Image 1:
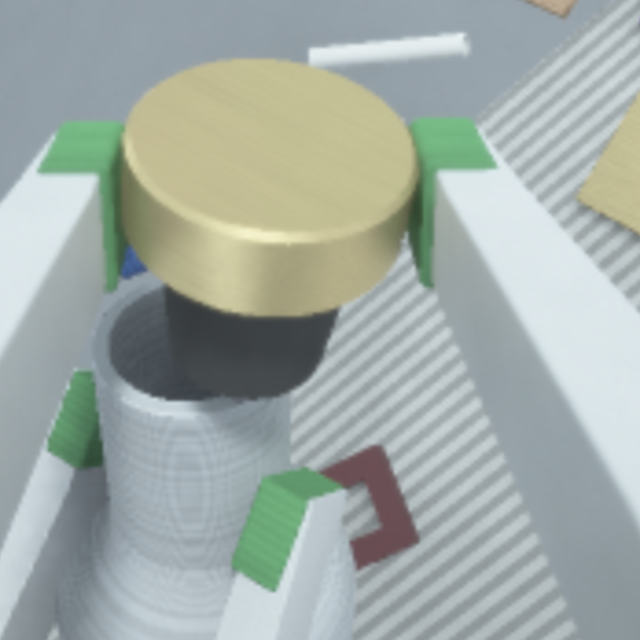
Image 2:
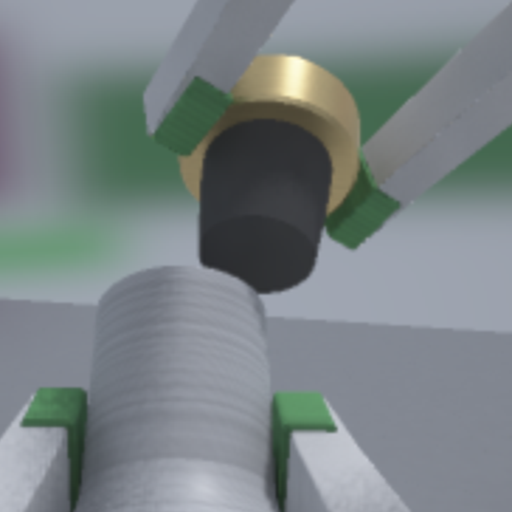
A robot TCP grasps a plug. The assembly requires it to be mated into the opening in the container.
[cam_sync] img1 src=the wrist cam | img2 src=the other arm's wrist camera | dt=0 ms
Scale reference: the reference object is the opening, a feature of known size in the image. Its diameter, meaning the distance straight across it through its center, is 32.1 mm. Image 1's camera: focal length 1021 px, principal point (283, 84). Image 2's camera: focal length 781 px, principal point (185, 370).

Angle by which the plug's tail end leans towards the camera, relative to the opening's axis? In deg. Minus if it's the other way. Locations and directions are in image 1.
+4
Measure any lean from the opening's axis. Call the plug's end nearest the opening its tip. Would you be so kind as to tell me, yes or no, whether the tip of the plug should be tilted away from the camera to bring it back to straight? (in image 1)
No
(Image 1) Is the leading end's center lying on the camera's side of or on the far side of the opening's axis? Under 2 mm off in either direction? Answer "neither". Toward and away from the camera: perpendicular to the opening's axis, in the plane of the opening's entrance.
Camera's side
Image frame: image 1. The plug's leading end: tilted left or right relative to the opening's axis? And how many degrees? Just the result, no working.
Left, 6°
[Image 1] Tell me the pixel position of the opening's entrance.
(192, 337)
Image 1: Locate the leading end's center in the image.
(246, 336)
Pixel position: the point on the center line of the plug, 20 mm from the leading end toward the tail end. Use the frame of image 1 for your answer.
(258, 251)
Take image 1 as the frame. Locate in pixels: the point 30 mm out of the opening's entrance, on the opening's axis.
(184, 211)
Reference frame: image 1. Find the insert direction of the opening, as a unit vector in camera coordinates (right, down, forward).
[0.00, 0.87, 0.50]
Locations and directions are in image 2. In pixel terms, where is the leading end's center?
(256, 257)
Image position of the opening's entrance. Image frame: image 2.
(181, 318)
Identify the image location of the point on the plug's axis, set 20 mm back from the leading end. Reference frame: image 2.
(264, 193)
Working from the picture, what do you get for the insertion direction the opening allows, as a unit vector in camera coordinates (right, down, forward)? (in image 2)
[-0.01, 0.85, -0.52]
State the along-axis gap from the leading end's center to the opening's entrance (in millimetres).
13.7 mm
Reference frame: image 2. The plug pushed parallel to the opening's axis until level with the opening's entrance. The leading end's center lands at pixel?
(258, 305)
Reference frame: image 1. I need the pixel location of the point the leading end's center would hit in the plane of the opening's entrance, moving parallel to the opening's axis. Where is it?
(248, 392)
